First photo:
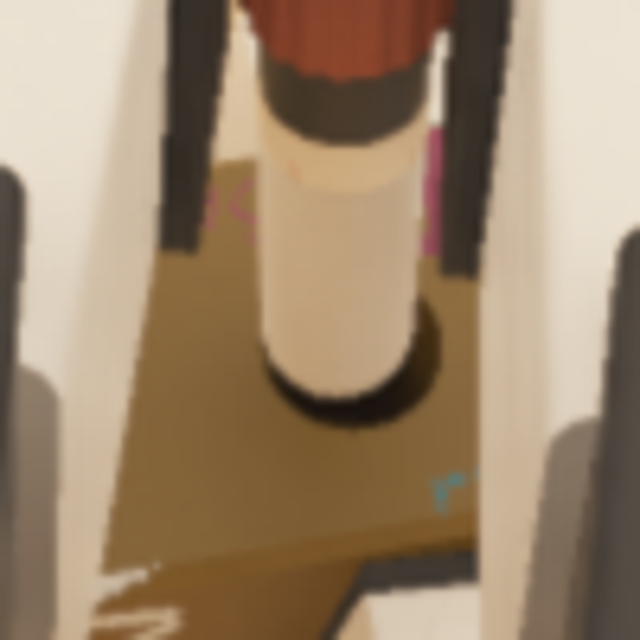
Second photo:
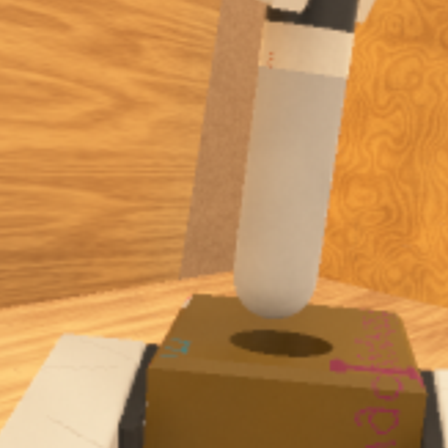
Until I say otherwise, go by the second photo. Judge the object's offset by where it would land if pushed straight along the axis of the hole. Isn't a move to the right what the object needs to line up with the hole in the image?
Yes

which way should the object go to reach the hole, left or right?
right

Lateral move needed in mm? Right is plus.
2 mm

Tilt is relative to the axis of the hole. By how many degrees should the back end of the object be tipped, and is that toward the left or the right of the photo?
3°, toward the left.

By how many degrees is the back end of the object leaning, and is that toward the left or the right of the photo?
3°, toward the right.

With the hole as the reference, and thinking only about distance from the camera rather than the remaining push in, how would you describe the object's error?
Further from the camera than the target
